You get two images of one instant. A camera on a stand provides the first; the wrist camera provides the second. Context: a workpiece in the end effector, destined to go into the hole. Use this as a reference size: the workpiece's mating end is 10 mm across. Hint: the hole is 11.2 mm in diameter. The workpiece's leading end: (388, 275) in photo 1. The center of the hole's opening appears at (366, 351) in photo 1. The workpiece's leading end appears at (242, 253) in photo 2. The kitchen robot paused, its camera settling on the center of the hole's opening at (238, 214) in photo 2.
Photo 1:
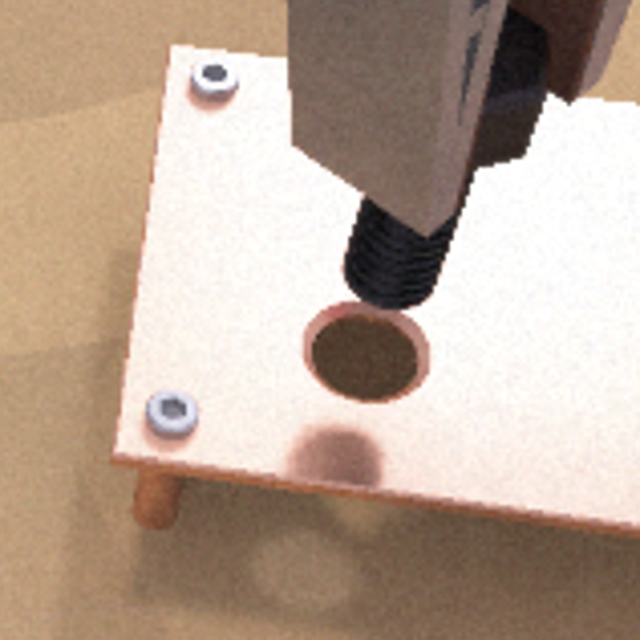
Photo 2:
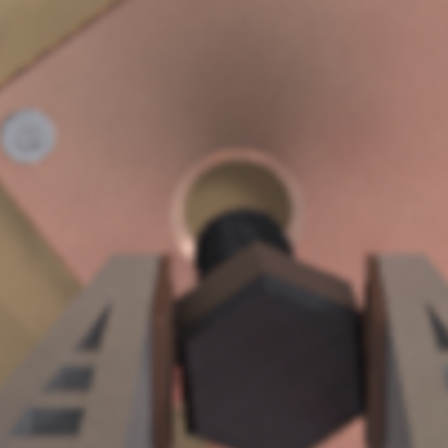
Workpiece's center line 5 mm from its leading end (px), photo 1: (399, 241)
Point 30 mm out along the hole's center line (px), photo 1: (418, 150)
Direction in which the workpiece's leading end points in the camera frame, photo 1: [-0.08, 0.55, 0.83]
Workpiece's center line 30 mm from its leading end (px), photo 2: (272, 371)
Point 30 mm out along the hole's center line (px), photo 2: (248, 312)
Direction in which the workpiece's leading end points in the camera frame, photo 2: [-0.10, -0.33, 0.94]
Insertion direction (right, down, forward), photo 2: [-0.04, -0.31, 0.95]
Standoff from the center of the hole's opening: 12.2 mm
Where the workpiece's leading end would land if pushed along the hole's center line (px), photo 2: (238, 216)
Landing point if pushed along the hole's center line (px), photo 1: (368, 352)
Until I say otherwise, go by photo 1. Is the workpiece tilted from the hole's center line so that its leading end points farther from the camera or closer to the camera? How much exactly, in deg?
Closer, 2.1°
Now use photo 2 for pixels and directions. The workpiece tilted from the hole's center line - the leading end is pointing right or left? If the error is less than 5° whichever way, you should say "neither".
neither
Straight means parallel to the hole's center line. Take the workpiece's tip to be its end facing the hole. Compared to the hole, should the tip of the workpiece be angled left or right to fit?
Right.
